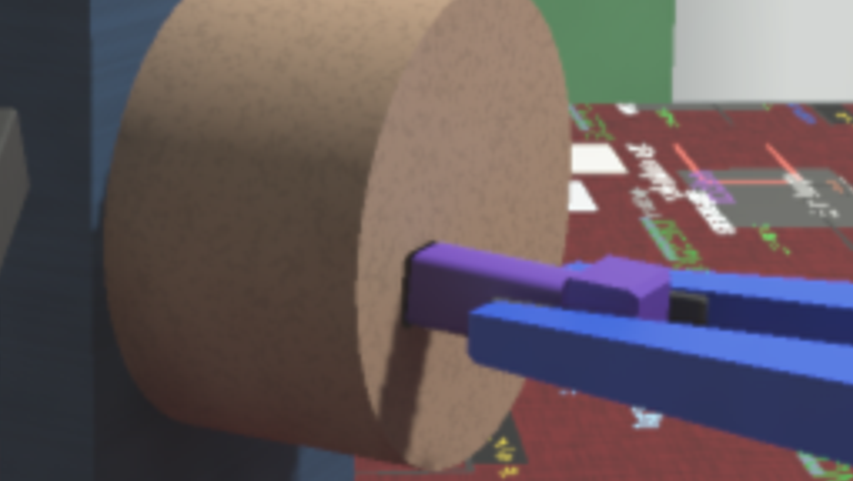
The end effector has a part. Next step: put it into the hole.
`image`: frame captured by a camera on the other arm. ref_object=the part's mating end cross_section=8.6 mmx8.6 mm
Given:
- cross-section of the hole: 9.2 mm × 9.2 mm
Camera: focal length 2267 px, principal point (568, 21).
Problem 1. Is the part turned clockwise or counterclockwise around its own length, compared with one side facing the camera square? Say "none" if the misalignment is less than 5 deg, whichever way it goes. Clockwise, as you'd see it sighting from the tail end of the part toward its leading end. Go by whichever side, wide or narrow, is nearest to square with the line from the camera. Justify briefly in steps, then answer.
Across its leading end, its midline runs from (422, 318) to (429, 247)
Square to the camera, that would run from (417, 319) to (433, 247)
So it's rolled about 17° counterclockwise
Final answer: counterclockwise
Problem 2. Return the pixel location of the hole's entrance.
(420, 284)
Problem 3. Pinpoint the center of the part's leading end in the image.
(425, 283)
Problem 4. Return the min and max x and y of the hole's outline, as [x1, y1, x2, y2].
[401, 237, 438, 332]
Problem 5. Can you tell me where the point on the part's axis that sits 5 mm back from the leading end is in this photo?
(464, 291)
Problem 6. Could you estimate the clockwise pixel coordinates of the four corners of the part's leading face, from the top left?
(412, 254), (445, 240), (438, 310), (405, 327)
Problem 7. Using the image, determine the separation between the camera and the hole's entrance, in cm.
26.7 cm
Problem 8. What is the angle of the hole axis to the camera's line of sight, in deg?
64 deg
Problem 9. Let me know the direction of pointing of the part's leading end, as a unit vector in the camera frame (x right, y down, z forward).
[-0.92, -0.15, 0.37]
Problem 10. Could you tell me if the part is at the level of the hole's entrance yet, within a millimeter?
yes
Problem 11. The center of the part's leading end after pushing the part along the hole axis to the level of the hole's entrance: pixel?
(422, 282)
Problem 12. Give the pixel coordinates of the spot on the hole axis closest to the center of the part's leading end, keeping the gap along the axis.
(423, 284)
